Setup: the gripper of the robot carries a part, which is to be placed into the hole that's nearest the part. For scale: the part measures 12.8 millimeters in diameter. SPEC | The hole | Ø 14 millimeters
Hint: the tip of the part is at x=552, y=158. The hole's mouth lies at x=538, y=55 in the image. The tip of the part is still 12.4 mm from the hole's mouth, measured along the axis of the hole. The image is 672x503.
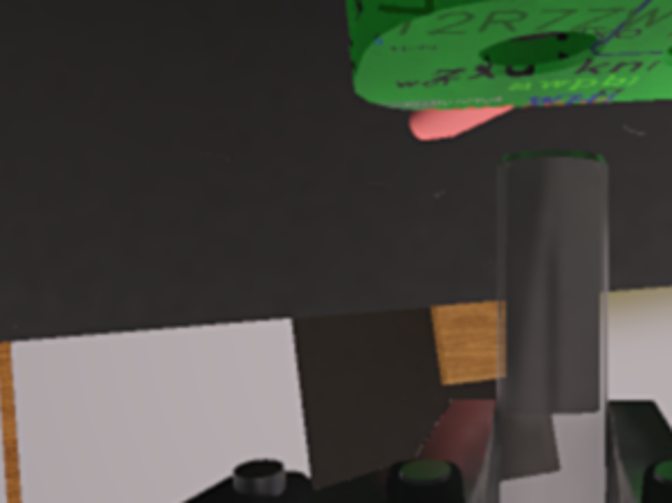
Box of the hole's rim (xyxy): [479, 34, 597, 73]
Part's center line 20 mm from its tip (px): x=552, y=329
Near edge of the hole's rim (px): x=536, y=36
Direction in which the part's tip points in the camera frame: [0.00, -1.00, 0.04]
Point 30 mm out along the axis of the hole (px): x=572, y=307
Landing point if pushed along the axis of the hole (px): x=539, y=54
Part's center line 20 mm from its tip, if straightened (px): x=575, y=327
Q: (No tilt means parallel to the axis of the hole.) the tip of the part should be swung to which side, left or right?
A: left
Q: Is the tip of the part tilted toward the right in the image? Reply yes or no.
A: yes
